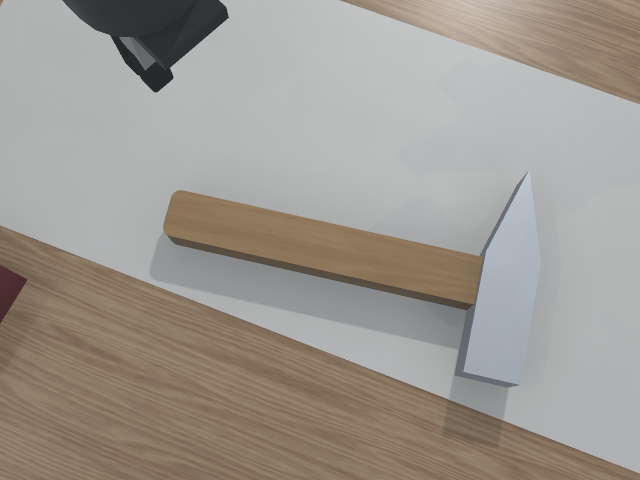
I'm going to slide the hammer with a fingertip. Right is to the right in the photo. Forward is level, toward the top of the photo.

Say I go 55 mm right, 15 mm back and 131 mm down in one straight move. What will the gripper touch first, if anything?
Nothing
